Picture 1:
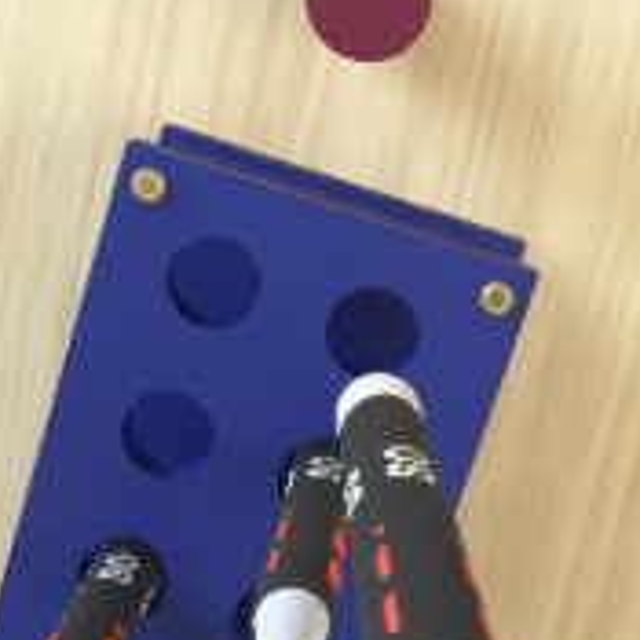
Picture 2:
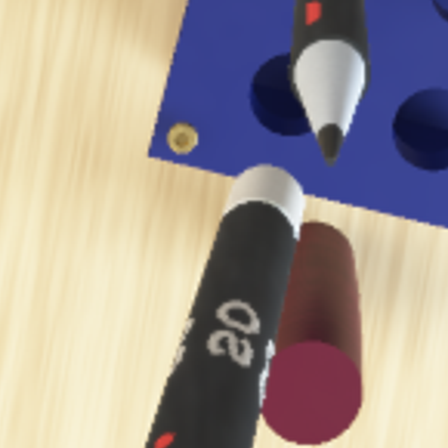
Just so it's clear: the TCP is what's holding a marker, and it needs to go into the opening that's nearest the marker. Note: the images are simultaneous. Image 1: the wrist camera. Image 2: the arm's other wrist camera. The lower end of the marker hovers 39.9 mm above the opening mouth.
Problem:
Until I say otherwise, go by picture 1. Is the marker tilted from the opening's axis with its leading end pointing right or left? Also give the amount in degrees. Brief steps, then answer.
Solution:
Leading end at [378, 411]
50 mm back along its center line: [407, 548]
If it were straight, that would be at [360, 551]
The difference has a component of 46.4 px right
At about 9.88 px/mm, that's 46.4 / 9.88 = 4.7 mm
Its rear end leans asin(4.7 / 50) = 5° that way, so its leading end points left
=> 5° left

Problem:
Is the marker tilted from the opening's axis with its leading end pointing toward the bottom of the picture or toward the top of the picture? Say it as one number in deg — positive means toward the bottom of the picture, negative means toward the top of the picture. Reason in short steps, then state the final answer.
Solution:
Leading end at [378, 411]
50 mm back along its center line: [407, 548]
If it were straight, that would be at [360, 551]
The difference has a component of 2.2 px toward the top of the picture
At about 9.3 px/mm, that's 2.2 / 9.3 = 0.2 mm
Its rear end leans asin(0.2 / 50) = 0° that way
=> 0

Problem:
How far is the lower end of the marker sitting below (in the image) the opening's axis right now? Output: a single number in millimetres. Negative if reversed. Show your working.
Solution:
Leading end at [378, 411], opening at [372, 333]
Gap along the axis ≈ 39.9 mm
Pushed straight in, it lands at [386, 343]
Its miss has a component of 9.7 px toward the bottom of the picture
Scale that way ≈ 5.93 px/mm
Offset = 9.7 / 5.93 = 1.6 mm
=> 1.6

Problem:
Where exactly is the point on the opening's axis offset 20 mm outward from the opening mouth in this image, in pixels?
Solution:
[367, 363]

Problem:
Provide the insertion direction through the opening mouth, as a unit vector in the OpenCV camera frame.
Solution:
[0.01, -0.21, 0.98]

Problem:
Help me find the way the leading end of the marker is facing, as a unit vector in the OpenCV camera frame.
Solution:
[-0.08, -0.21, 0.97]

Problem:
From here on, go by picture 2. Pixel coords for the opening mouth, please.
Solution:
[291, 94]

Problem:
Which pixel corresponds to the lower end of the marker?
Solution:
[267, 198]

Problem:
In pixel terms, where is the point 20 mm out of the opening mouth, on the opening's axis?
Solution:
[288, 145]

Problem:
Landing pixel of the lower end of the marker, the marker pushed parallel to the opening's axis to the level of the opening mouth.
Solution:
[278, 86]

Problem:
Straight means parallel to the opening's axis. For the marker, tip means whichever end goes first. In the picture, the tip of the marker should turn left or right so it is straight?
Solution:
left

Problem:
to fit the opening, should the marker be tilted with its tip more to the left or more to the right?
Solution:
left
